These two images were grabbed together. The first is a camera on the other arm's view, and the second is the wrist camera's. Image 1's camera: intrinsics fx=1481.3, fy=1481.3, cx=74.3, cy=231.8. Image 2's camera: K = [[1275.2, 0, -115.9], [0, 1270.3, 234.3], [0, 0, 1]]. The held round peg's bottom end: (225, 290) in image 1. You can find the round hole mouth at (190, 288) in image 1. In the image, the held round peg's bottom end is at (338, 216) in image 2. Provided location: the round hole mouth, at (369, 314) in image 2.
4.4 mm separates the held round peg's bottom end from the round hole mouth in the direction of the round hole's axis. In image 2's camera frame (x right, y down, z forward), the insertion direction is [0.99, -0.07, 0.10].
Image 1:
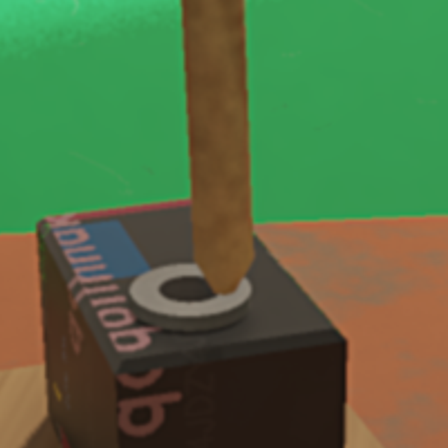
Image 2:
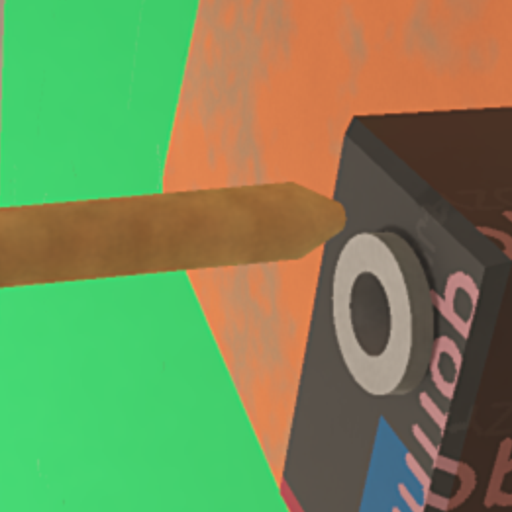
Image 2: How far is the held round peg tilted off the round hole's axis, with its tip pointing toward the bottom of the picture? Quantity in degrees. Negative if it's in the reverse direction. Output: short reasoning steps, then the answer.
Tip at (338, 216)
30 mm back along its center line: (41, 243)
If it were straight, that would be at (39, 236)
The difference has a component of 7.7 px toward the bottom of the picture
At about 10.4 px/mm, that's 7.7 / 10.4 = 0.7 mm
Its rear end leans asin(0.7 / 30) = 1° that way, so its tip points toward the top of the picture
=> -1
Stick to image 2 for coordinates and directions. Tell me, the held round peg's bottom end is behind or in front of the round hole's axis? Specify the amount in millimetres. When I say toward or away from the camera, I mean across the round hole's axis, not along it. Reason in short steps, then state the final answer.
Image 2: tip at (338, 216), round hole at (369, 314)
Image 1: tip at (225, 290), round hole at (190, 288)
Let g be the gap along the axis, d the offset away from image 2's camera, and s the offset downward in image 2
s ≈ -10.0 mm
In image 2 it looks 1.8 mm out along the axis: 0.9 g + 0.44 d + 0.02 s = 1.8
In image 1 it looks 4.5 mm across the axis (right is positive): 0.67 d - 0.75 s = 4.5
Solving: g = 4.4 mm, d = -4.5 mm
=> in front, 4.5 mm
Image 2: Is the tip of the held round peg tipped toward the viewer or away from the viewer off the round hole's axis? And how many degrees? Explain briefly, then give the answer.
If it were straight, the held round peg would be seen about 65° from end-on
It's seen about 64° from end-on
Its rear end leans 65 - 64 = 1° toward the viewer, so its tip points away from the viewer
=> away, 1 deg
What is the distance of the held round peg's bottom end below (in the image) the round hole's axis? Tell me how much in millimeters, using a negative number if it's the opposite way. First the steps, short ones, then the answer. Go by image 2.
Tip at (338, 216), round hole at (369, 314)
Gap along the axis ≈ 4.4 mm
Pushed straight in, it lands at (381, 213)
Its miss has a component of 99.3 px toward the top of the picture
Scale that way ≈ 9.96 px/mm
Offset = 99.3 / 9.96 = 10.0 mm
=> -10.0
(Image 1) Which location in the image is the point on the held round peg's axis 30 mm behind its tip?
(215, 67)
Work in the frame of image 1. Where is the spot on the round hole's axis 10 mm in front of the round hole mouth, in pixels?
(188, 221)
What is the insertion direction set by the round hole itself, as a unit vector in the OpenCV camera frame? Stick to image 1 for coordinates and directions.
[0.05, 0.92, 0.39]
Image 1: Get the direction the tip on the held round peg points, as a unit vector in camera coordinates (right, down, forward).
[0.08, 0.92, 0.39]
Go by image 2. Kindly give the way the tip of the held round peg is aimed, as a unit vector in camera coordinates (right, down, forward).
[0.99, -0.09, 0.12]
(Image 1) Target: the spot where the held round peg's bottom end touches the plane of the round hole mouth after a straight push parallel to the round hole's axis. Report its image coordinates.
(225, 320)
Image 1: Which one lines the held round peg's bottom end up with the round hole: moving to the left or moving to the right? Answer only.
left
